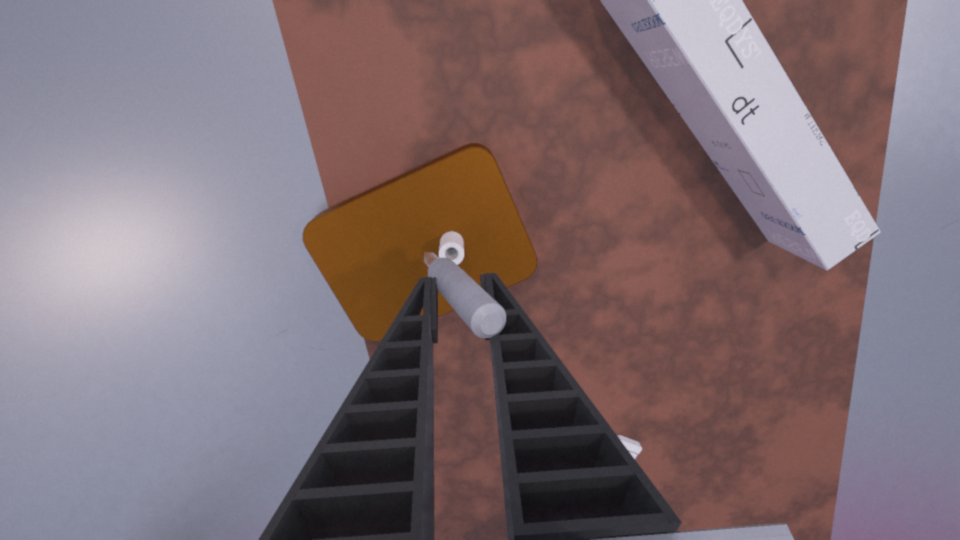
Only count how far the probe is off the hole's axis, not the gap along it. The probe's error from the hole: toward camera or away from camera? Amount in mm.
Toward camera, 0.8 mm.

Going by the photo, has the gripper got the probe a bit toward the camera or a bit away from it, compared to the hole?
A bit toward the camera, 0.8 mm.

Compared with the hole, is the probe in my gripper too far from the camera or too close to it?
It's too close to the camera.

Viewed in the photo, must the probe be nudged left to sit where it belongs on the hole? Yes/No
No

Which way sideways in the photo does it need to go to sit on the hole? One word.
right

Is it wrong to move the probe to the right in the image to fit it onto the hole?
No

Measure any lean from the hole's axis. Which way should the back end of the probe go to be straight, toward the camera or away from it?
Away from the camera, by 3.0°.

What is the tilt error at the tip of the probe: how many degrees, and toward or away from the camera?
3.0° away from the camera

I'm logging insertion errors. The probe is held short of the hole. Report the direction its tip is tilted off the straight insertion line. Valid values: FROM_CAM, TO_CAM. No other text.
FROM_CAM

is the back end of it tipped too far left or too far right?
right

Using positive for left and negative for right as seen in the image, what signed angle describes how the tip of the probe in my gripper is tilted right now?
19.1°
